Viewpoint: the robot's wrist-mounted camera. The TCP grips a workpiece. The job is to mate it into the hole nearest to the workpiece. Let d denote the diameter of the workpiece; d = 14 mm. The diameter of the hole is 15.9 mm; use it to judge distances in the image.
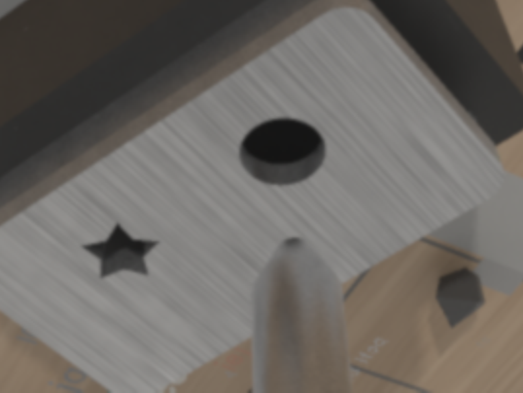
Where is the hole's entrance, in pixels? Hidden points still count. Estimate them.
x=282, y=152

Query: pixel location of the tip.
x=294, y=251

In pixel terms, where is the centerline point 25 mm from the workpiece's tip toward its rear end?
x=302, y=384

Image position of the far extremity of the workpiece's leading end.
x=294, y=265

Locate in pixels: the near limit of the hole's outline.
x=280, y=117

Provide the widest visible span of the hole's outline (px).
87 px

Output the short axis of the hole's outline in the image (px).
67 px

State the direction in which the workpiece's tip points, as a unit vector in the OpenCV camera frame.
[-0.08, -0.48, 0.88]

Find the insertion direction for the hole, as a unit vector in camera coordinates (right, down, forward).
[-0.08, -0.48, 0.88]

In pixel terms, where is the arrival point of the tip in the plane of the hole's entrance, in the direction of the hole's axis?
x=288, y=149

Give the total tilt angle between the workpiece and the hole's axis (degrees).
0 deg
